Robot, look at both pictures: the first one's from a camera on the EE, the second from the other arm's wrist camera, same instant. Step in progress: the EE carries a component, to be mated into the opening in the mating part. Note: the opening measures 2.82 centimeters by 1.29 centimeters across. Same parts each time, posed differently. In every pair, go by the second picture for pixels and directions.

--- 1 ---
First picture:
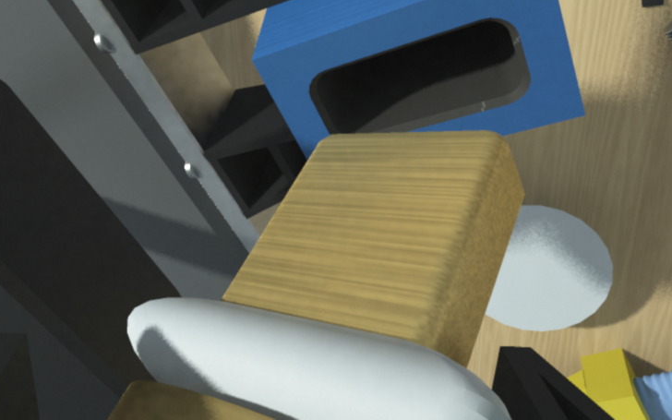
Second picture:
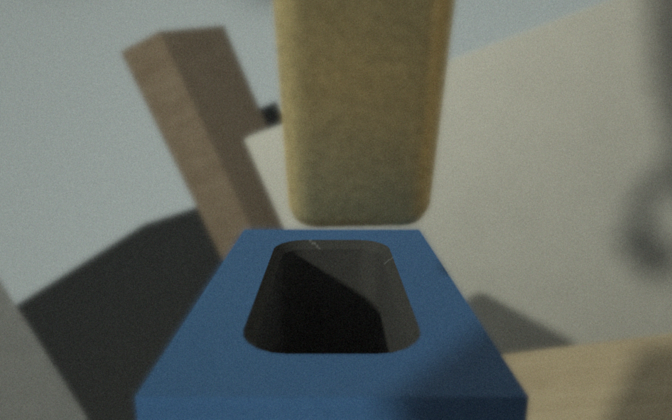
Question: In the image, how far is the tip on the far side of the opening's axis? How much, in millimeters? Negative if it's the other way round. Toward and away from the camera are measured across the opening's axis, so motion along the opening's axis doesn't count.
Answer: -1.0

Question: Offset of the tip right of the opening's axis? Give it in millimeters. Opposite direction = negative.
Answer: 2.0

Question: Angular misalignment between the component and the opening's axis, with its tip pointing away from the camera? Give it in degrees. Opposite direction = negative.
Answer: 21.9

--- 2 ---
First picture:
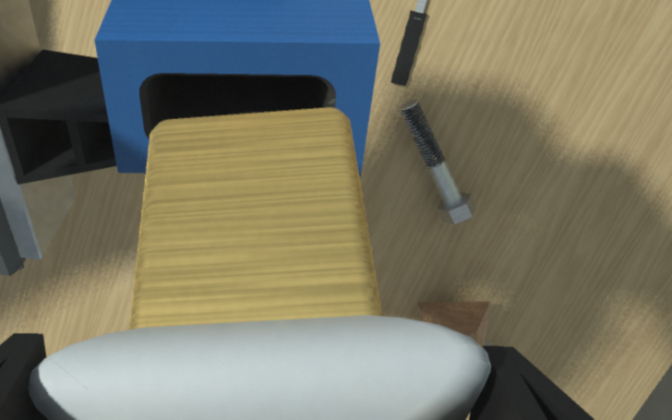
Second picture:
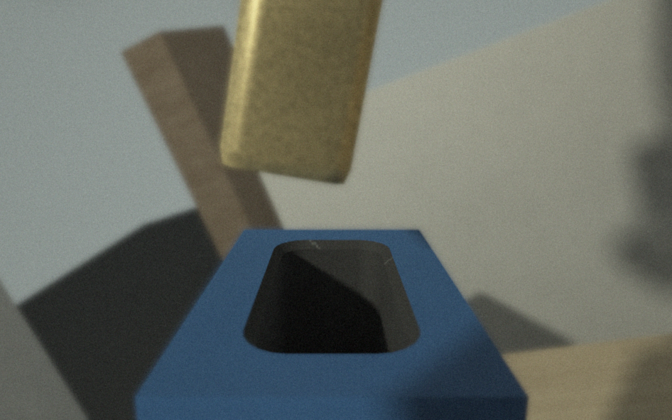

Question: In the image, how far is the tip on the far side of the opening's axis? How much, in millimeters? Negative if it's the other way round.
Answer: 2.7

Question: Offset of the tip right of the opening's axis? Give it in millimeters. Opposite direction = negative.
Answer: -4.8

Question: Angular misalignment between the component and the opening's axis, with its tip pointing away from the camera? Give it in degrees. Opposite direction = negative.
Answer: -2.3

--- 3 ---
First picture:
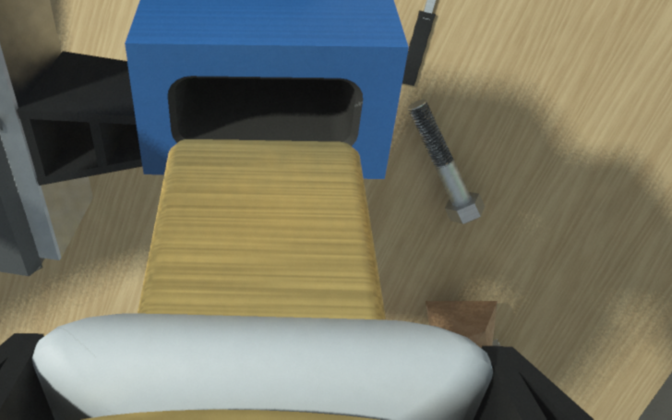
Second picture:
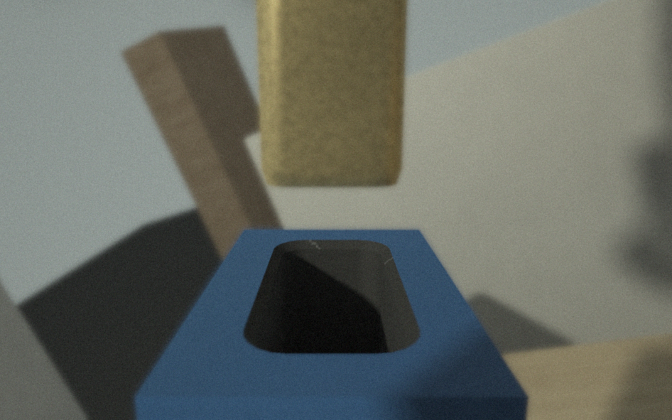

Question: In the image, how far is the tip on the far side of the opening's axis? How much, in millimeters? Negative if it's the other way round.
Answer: 0.0

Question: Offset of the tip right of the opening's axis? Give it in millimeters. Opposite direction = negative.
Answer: 0.0

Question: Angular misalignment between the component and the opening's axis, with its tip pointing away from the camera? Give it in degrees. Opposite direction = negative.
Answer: 0.0

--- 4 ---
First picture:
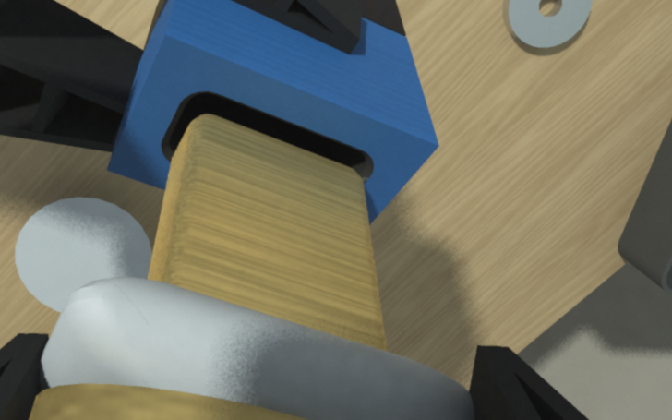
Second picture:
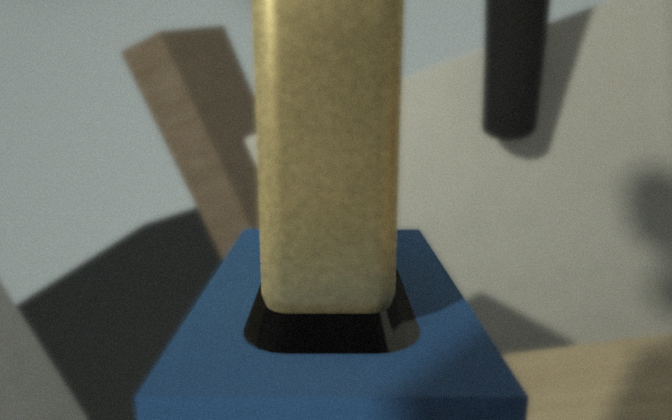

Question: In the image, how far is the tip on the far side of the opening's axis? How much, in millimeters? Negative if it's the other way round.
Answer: -0.1

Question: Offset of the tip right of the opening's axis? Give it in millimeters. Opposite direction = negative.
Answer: -0.3

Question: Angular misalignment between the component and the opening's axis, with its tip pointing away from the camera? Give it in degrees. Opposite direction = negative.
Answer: 0.3

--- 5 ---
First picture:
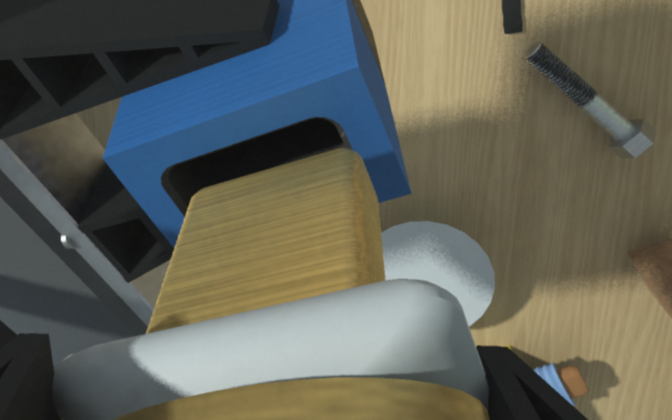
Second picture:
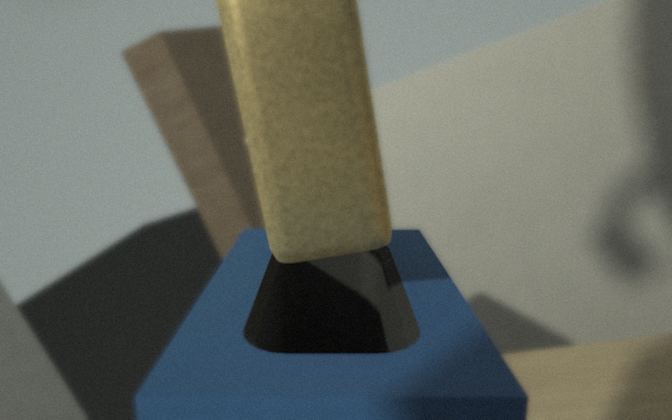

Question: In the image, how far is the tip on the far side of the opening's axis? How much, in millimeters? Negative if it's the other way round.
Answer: 3.8

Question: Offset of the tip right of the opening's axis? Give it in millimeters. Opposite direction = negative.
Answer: 0.3

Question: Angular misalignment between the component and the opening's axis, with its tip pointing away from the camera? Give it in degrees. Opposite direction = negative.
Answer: 1.0

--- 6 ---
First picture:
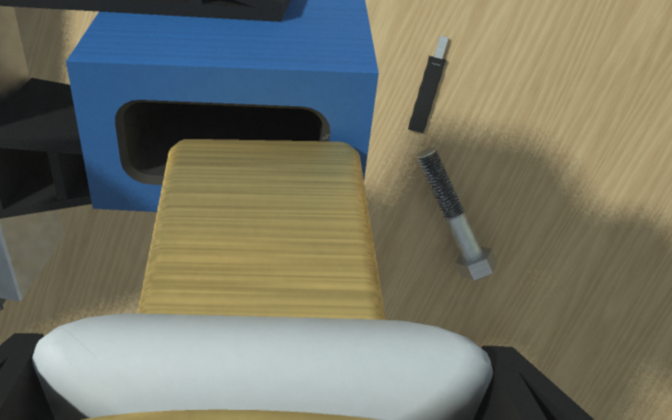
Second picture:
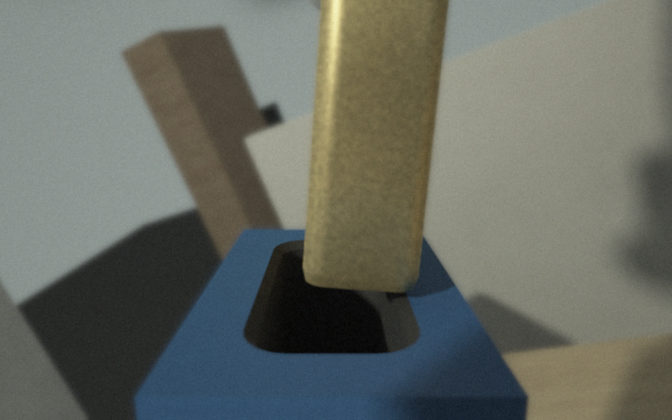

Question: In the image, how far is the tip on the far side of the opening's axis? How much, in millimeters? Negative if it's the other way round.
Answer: 6.1

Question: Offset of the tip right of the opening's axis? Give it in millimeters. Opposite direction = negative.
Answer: 2.5

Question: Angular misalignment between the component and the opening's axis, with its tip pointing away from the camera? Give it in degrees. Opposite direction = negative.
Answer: -2.8
